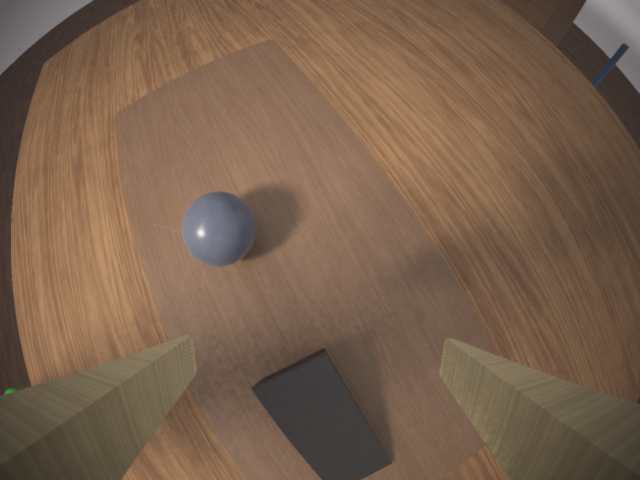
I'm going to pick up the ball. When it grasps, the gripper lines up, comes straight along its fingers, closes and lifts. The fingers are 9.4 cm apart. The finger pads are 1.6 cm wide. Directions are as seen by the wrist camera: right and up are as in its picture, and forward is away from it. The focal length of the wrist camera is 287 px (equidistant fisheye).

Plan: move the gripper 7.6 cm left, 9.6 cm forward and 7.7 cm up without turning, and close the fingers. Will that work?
No.

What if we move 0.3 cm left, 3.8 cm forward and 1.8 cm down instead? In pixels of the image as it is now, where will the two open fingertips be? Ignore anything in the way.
(222, 359) and (404, 362)

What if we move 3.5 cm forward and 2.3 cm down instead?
(227, 369) and (410, 371)
